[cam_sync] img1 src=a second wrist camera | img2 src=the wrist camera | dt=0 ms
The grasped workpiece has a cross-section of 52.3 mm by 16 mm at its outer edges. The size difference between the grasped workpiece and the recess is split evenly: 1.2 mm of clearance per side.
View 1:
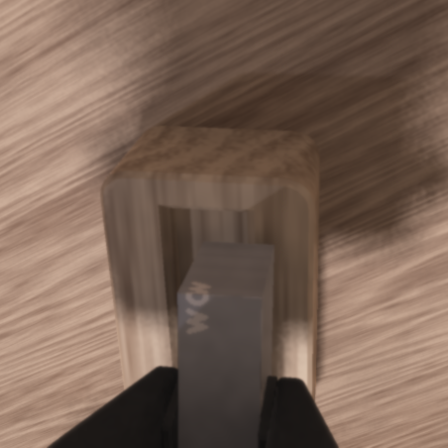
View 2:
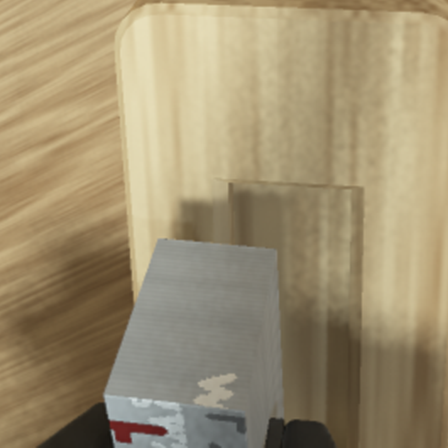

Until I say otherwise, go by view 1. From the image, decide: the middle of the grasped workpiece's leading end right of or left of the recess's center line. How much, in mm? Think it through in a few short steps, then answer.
Leading end at [237, 350], recess at [211, 311]
Gap along the axis ≈ 8.3 mm
Pushed straight in, it lands at [243, 323]
Its miss has a component of 34.4 px right
Scale that way ≈ 4.07 px/mm
Offset = 34.4 / 4.07 = 8.5 mm
Answer: 8.5 mm right
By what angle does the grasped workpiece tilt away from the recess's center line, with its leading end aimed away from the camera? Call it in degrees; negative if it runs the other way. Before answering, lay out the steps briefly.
If it were straight, the grasped workpiece would be seen about 46° from end-on
It's seen about 35° from end-on
Its back end leans 46 - 35 = 11° closer to the camera, so its leading end points farther from the camera
Answer: +11
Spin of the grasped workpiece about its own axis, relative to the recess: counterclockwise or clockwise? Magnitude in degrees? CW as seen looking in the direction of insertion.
1° clockwise
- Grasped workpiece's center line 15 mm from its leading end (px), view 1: [225, 396]
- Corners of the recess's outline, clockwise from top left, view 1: [167, 212], [245, 216], [251, 399], [181, 393]
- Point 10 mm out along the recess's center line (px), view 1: [201, 343]
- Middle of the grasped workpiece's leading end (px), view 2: [228, 366]
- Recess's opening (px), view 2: [289, 344]
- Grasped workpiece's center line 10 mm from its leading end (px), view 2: [213, 433]
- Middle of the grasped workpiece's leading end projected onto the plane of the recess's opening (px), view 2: [238, 325]
